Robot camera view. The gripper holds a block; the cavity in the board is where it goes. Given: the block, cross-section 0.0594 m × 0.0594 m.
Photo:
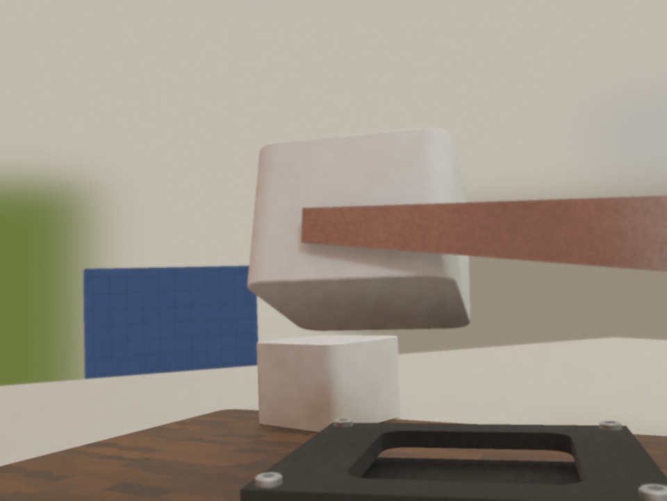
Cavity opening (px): (467, 452)
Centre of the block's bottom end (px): (366, 307)
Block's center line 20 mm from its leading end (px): (367, 246)
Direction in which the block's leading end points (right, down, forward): [-0.04, 0.94, -0.34]
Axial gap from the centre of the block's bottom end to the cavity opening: 42.4 mm
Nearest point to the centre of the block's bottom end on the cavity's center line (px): (460, 304)
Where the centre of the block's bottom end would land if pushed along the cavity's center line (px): (372, 448)

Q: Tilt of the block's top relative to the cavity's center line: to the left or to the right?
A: Right

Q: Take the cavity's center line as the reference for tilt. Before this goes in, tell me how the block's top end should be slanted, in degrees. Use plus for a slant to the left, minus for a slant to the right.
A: +2.8°

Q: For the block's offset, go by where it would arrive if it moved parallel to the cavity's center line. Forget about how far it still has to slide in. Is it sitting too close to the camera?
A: No

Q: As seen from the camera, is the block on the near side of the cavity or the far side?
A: far

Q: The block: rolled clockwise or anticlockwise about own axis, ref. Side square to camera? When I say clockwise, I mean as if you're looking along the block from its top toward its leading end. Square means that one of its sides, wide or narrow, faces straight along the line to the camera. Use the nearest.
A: Clockwise

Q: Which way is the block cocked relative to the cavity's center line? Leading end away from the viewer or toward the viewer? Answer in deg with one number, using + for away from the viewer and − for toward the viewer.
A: -16.4

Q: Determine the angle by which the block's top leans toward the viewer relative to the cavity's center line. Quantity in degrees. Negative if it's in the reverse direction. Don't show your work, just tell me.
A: -16.4
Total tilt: 16.6°
